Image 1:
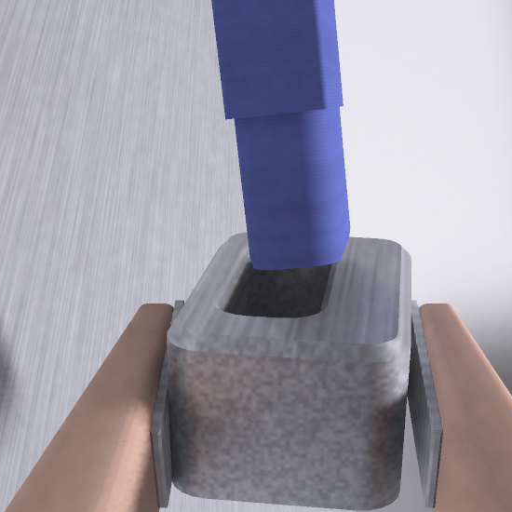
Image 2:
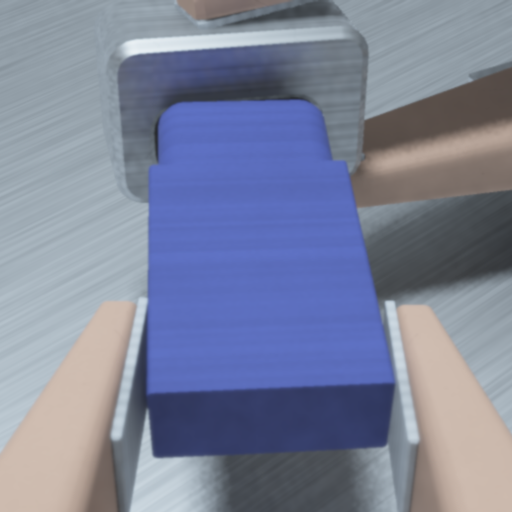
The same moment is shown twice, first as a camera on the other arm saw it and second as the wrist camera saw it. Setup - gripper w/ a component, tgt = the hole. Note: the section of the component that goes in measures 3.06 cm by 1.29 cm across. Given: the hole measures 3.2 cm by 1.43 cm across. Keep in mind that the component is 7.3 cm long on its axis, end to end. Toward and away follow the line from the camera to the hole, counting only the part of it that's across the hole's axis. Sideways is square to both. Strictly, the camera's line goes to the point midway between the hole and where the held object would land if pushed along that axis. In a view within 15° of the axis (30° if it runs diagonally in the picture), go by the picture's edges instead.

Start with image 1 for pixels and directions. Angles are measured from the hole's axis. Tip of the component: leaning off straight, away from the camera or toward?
Toward

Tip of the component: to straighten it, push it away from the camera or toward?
Away

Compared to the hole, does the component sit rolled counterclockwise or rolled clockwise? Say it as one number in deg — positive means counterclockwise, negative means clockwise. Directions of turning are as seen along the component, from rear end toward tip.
1

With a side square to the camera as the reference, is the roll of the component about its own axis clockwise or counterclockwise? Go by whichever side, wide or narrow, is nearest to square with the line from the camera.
Clockwise

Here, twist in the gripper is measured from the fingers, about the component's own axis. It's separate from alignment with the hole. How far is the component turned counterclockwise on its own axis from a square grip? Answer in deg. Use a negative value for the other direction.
0

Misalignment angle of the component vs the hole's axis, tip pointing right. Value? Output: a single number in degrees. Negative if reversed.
7
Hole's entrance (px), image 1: (280, 276)
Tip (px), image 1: (304, 251)
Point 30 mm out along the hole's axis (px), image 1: (283, 72)
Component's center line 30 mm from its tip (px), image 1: (283, 43)
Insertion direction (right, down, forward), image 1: [-0.02, 0.92, 0.40]
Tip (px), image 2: (241, 130)
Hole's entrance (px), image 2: (238, 139)
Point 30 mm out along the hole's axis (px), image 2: (275, 213)
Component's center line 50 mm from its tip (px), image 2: (260, 310)
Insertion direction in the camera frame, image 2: [-0.24, -0.59, 0.77]
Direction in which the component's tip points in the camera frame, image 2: [-0.09, -0.71, 0.70]
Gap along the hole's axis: 4.0 mm
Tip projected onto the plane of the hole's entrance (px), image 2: (237, 121)
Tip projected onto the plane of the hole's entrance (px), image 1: (304, 276)

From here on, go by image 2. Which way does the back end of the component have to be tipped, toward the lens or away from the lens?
Toward the lens

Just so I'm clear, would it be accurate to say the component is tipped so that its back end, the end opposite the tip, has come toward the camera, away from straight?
No
